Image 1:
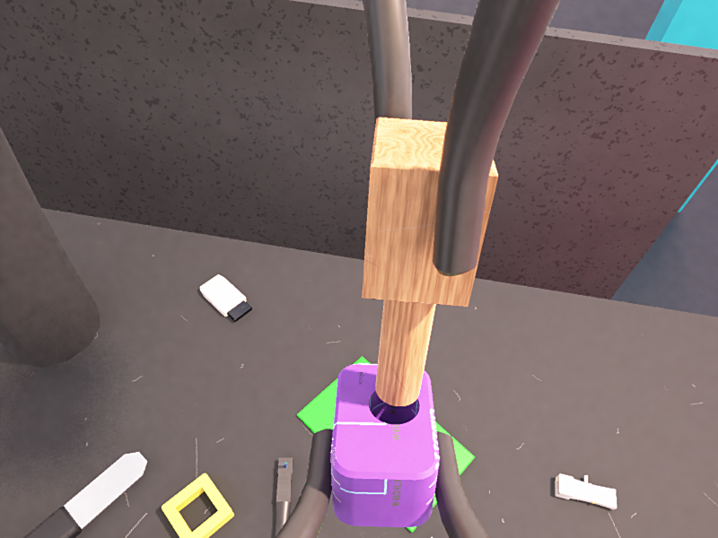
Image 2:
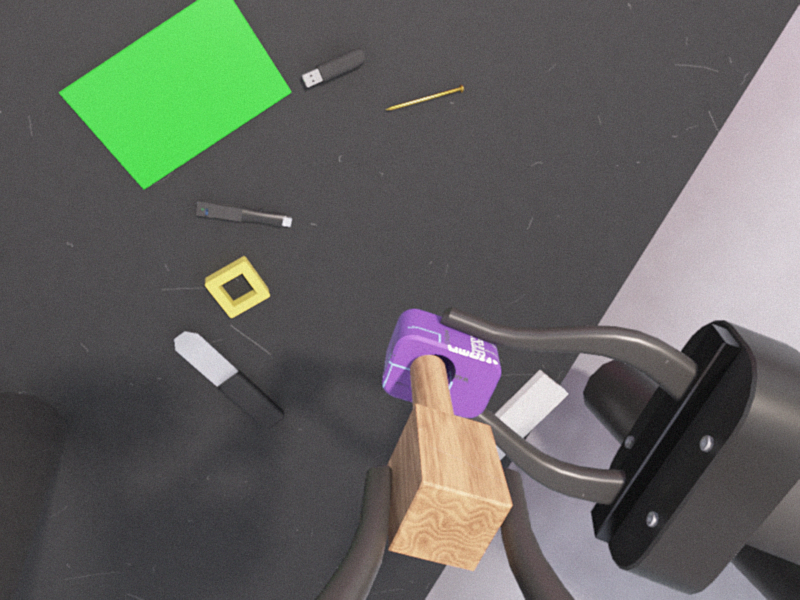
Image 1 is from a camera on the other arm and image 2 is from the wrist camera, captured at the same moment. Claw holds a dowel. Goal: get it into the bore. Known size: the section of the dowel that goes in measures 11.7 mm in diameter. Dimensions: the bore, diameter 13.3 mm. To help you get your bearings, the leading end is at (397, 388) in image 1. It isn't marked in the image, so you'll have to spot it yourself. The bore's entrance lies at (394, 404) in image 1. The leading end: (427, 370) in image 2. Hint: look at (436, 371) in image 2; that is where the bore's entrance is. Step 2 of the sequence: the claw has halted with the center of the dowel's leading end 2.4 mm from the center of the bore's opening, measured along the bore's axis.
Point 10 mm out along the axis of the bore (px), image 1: (395, 376)
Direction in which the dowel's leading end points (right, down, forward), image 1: [-0.05, 0.79, 0.61]
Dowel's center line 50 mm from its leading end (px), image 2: (441, 473)
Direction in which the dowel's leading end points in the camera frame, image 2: [-0.04, -0.41, 0.91]
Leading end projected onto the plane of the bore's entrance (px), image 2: (427, 366)
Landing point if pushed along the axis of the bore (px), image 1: (397, 394)
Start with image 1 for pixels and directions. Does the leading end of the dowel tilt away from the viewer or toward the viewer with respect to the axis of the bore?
Away
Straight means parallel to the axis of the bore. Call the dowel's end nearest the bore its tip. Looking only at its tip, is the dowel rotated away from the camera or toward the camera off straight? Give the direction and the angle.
Away from the camera, 4°
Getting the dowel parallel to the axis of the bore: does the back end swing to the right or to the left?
Left
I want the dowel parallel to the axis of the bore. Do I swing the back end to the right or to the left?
Left
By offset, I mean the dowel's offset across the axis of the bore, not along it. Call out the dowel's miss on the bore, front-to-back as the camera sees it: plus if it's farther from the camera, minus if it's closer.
+3.4 mm
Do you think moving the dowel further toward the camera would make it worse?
No
